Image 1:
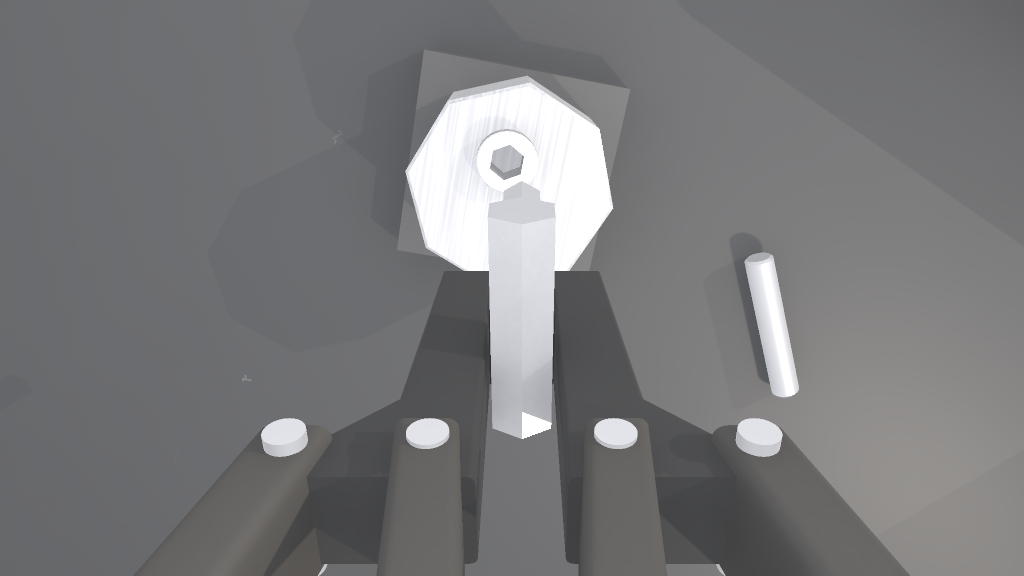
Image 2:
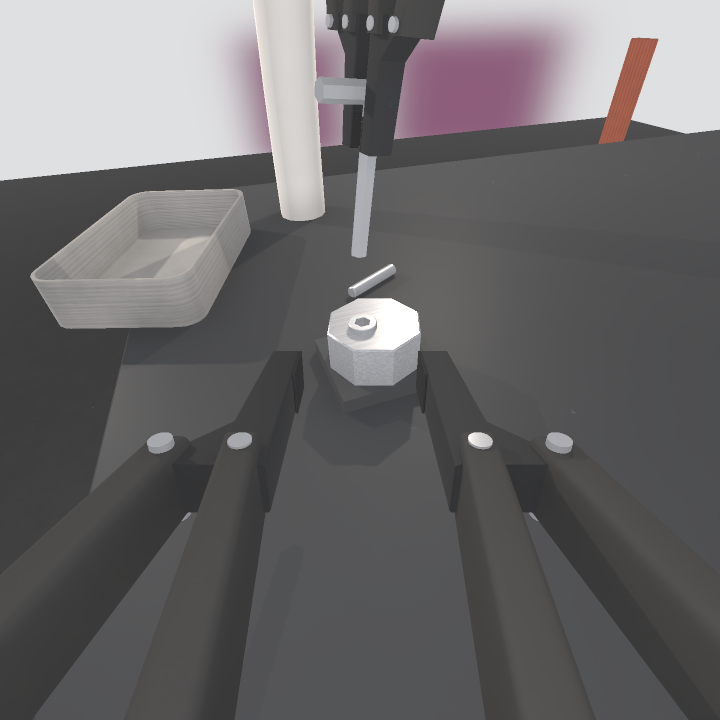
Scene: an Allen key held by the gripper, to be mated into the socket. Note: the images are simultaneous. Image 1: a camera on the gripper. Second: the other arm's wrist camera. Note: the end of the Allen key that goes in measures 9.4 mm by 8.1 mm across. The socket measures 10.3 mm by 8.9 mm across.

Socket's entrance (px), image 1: (506, 162)
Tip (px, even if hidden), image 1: (521, 199)
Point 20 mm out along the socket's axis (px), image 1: (507, 176)
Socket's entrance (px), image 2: (362, 321)
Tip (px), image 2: (358, 255)
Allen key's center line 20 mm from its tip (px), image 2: (361, 219)
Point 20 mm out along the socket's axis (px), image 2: (361, 293)
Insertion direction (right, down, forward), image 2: [0.03, 0.76, 0.65]
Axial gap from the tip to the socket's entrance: 42.8 mm
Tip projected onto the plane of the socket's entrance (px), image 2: (360, 318)
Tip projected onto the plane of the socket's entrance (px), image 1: (518, 165)

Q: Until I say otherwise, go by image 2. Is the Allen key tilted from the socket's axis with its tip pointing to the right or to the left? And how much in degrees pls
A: 7° left

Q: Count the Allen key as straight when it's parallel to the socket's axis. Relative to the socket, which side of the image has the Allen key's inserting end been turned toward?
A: Left

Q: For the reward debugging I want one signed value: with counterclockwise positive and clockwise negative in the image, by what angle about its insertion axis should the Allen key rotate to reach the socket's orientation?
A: -11°

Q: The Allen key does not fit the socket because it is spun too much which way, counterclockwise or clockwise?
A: counterclockwise

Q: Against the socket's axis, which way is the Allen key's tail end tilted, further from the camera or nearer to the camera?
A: Further

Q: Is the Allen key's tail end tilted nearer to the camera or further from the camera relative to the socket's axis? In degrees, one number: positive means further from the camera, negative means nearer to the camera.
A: 2

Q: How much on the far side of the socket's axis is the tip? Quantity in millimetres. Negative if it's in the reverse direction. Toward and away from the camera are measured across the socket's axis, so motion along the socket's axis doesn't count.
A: 3.2

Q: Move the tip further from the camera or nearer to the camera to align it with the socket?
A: Nearer

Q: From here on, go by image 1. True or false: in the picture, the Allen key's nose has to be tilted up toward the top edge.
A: False

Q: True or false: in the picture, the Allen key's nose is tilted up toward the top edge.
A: True
